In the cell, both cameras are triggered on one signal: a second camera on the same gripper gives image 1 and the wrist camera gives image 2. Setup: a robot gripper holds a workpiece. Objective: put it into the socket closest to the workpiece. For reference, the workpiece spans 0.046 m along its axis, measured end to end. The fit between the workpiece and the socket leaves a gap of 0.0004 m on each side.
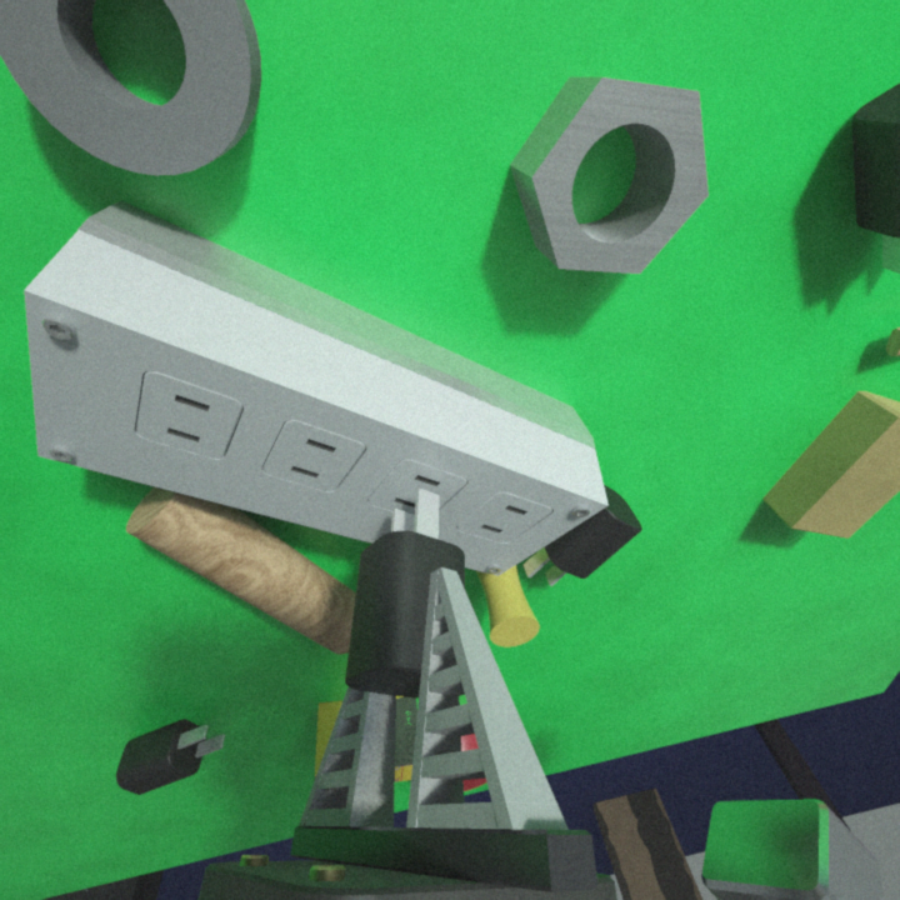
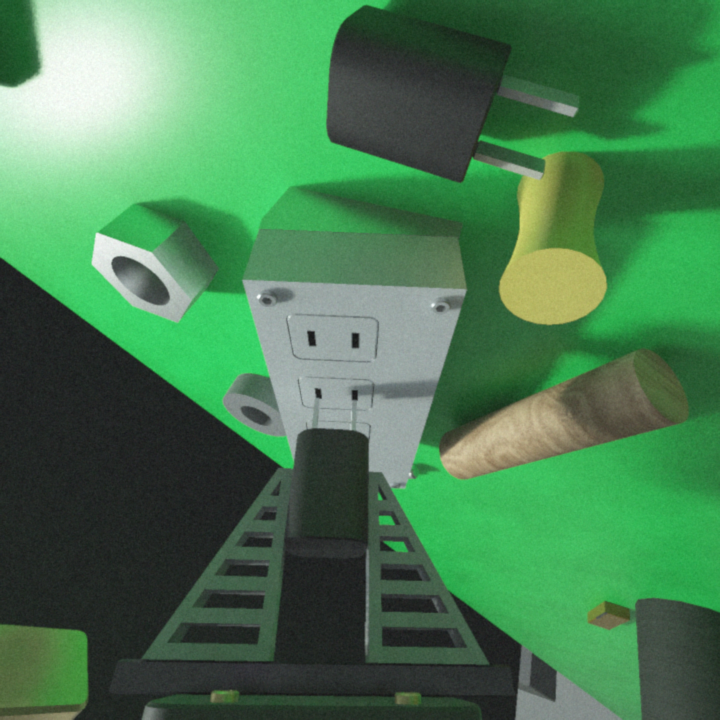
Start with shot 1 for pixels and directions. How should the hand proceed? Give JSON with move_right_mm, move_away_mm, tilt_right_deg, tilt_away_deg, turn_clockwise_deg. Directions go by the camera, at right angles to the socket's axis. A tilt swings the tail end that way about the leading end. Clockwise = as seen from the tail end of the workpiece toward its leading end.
{"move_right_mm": 0.1, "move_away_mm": 0.1, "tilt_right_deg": 1, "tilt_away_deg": -1, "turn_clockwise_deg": -4}

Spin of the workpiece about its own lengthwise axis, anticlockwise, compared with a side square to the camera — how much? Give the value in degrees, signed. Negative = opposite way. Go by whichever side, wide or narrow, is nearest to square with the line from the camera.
-29
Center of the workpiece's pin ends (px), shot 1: [415, 502]
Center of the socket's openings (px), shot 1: [416, 492]
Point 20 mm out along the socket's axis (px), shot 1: [413, 557]
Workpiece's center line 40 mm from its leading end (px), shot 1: [406, 654]
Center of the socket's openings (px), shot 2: [336, 394]
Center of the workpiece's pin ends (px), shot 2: [335, 403]
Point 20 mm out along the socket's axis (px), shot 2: [331, 447]
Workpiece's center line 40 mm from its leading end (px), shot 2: [327, 524]
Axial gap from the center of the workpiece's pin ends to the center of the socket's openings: 3.4 mm
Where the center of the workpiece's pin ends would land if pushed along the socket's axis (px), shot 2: [336, 394]
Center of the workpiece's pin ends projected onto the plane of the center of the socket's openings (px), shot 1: [416, 491]

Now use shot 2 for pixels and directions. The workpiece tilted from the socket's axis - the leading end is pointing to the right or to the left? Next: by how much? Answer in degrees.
Left, 1 deg
